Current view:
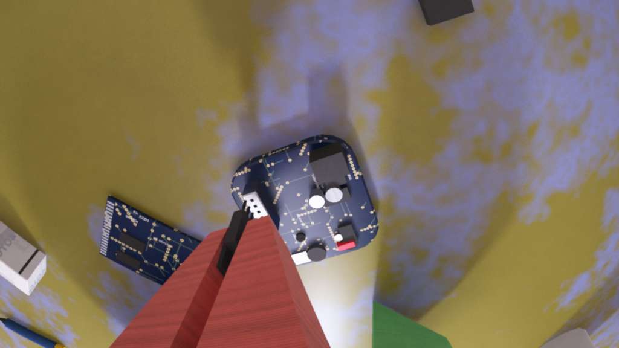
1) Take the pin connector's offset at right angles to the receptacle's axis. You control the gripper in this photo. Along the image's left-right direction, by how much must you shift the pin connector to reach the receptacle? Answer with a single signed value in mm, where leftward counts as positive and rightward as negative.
-1.8 mm
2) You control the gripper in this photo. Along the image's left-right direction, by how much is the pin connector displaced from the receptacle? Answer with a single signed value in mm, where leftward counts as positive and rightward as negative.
+1.8 mm
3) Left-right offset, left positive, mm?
1.8 mm
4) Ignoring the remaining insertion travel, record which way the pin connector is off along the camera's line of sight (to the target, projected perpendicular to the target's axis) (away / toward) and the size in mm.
Toward, 2.4 mm
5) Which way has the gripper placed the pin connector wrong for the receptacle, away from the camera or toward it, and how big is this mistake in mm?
Toward the camera, 2.4 mm.
